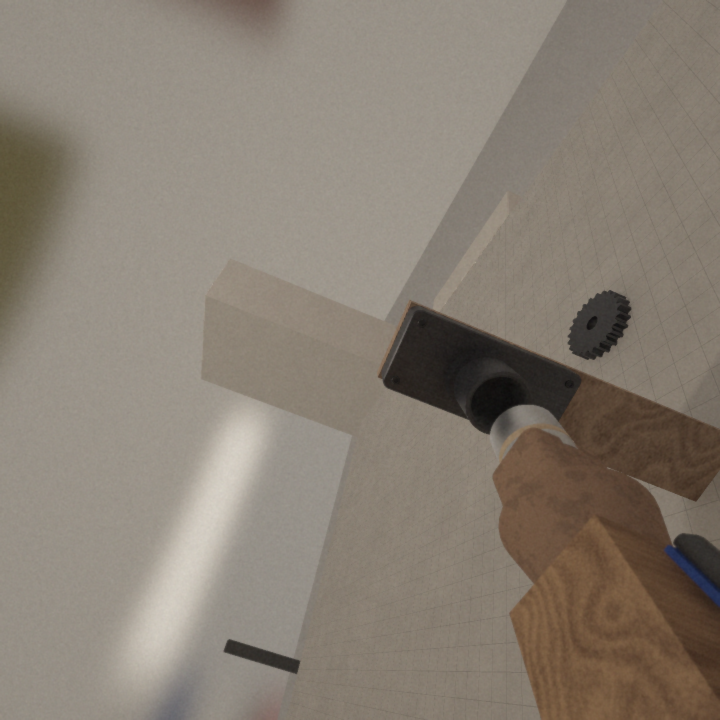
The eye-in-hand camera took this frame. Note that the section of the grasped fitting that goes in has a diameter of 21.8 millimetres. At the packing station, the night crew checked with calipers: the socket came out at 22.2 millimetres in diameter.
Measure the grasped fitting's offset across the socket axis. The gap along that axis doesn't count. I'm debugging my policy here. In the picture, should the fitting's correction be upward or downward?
Downward
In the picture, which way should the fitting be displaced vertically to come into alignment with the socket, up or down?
Down
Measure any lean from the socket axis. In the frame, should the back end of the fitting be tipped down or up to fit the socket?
up
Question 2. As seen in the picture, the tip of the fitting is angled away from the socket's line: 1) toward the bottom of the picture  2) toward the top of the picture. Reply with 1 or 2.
2
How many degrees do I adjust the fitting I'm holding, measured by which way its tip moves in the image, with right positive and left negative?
-4°
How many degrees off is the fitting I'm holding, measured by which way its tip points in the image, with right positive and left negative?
4°
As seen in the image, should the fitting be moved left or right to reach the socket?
Right
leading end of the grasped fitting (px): (523, 432)
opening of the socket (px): (499, 404)
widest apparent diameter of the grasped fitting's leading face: 66 px
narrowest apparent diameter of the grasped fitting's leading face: 53 px
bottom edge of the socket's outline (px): (497, 429)
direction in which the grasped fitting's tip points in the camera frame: [0.06, -0.37, 0.93]
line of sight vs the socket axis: 29°
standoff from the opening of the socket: 28.9 mm
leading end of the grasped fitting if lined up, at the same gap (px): (528, 437)
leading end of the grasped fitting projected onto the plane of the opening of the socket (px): (495, 400)
